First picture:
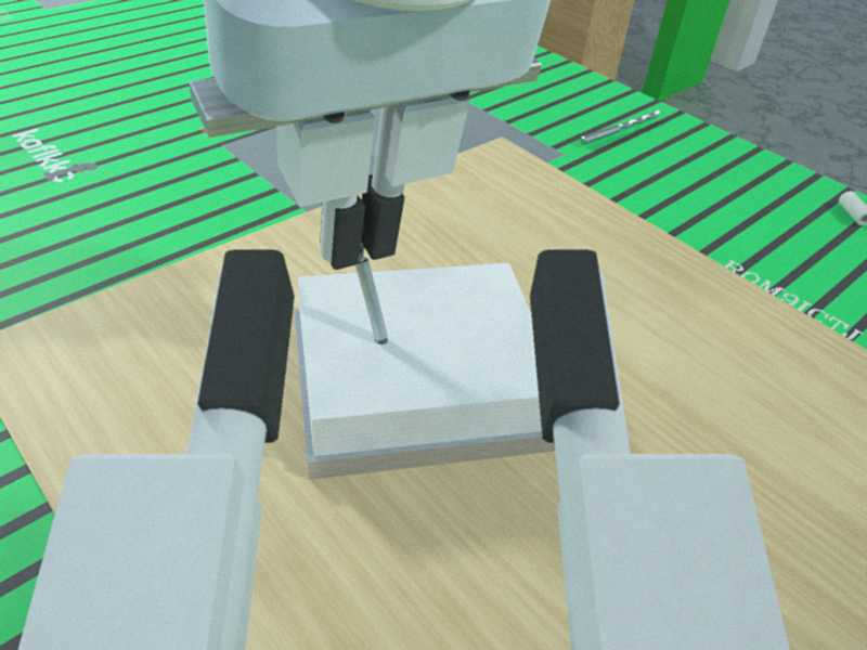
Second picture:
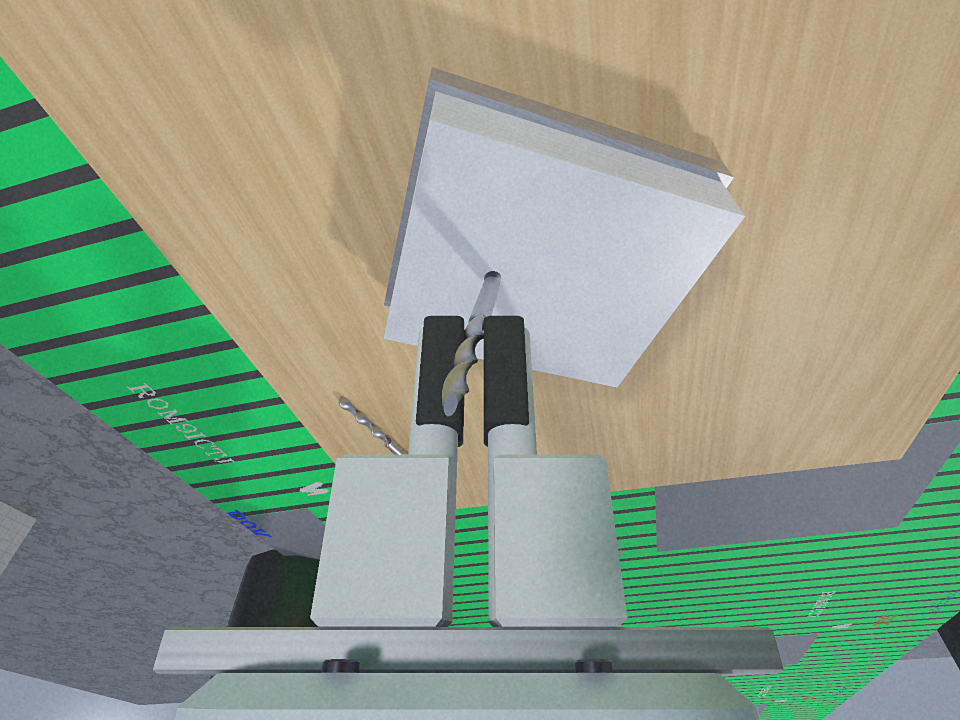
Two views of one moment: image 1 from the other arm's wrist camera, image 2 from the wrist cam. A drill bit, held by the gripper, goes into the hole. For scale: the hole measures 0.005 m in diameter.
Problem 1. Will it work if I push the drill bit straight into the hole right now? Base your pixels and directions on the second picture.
Not yet. Swing the drill bit's tail end 6 degrees right and 20 degrees farther from the camera, pivoting on its leading end. Shift the drill bit 1 mm closer to the camera. Then push it straight in.
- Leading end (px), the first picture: (381, 337)
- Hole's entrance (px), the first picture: (381, 339)
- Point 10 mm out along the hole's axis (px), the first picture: (381, 318)
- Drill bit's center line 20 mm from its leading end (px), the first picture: (367, 285)
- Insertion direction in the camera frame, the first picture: [-0.07, 0.74, 0.67]
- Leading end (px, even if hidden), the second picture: (491, 284)
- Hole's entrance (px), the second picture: (492, 278)
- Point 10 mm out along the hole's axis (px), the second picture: (493, 300)
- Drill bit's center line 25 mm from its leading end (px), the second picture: (480, 316)
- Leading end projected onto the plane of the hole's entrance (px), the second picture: (491, 280)
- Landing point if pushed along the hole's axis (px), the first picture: (381, 341)

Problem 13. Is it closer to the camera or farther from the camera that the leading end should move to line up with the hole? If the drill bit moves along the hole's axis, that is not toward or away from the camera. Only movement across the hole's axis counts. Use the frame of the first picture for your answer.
Farther

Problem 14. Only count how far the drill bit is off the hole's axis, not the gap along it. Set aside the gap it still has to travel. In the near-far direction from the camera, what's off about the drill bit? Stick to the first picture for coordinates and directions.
It's too near the camera.

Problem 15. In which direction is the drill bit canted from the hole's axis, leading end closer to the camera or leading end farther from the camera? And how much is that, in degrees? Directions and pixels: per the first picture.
15 degrees closer

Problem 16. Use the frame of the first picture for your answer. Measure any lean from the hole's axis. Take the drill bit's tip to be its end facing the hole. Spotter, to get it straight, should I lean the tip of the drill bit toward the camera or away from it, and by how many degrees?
Away from the camera, 15°
